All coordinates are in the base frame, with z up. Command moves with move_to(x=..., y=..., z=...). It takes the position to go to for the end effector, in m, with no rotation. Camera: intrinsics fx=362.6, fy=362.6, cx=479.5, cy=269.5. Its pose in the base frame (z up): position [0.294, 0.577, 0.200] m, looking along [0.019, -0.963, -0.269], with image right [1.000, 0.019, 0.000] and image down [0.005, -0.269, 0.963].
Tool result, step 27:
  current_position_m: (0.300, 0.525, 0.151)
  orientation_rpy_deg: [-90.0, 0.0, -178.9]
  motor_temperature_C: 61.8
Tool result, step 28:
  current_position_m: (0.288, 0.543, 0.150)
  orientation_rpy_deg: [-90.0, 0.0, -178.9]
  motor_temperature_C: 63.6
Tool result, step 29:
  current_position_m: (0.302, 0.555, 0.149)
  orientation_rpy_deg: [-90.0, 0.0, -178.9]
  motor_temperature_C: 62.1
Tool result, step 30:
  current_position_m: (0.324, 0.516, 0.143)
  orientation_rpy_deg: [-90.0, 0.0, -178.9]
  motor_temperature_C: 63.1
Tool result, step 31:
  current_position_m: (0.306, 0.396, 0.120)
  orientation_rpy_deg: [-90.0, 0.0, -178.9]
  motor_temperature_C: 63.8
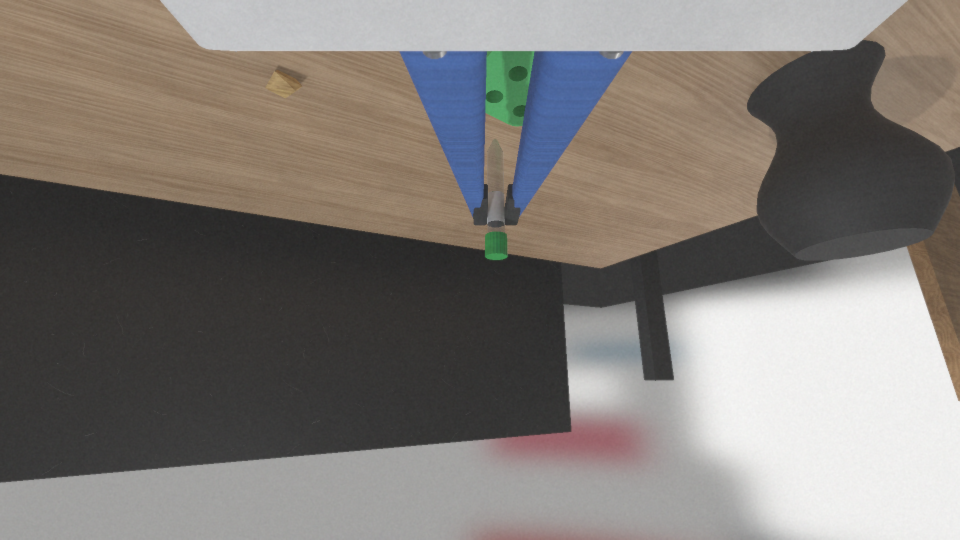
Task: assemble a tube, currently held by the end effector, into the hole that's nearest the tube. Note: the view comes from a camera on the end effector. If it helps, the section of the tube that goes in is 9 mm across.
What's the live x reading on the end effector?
0.306

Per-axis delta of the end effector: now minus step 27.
(0.006, -0.129, -0.031)

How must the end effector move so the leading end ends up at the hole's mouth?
move_to(x=0.306, y=0.395, z=0.090)

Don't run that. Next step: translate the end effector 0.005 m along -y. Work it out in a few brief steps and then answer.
Now at (0.306, 0.396, 0.120)
Move by (0.000, -0.005, 0.000)
x: 0.306 + 0.000 = 0.306
y: 0.396 - 0.005 = 0.391
z: 0.120 + 0.000 = 0.120
So: move_to(x=0.306, y=0.391, z=0.120)
